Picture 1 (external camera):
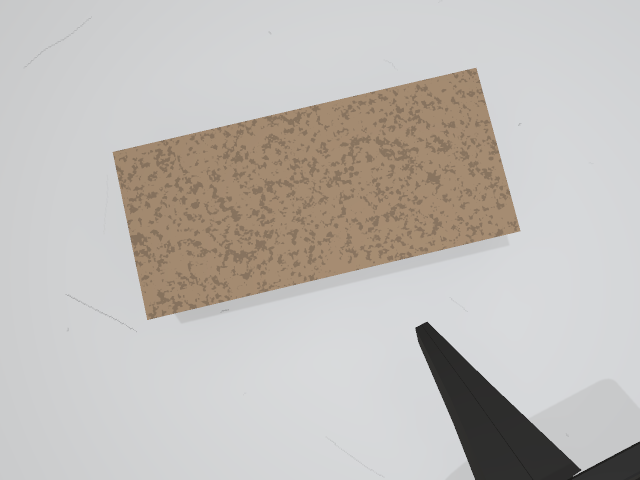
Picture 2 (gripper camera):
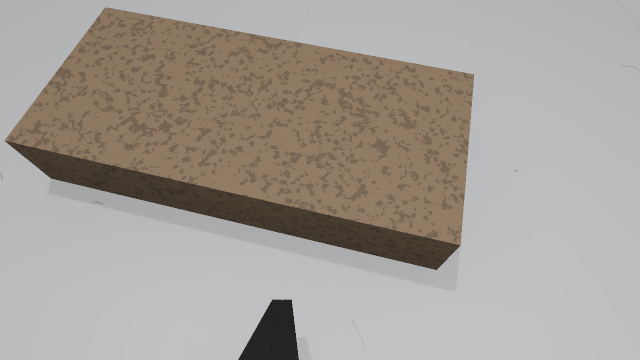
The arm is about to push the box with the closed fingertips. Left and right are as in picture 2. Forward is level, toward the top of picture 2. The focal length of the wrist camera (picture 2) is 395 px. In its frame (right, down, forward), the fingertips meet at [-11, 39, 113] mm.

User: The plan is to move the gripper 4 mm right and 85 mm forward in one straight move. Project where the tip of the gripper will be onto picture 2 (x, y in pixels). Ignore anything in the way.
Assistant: [302, 88]

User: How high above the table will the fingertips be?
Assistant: 17 mm

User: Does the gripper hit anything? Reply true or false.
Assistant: true
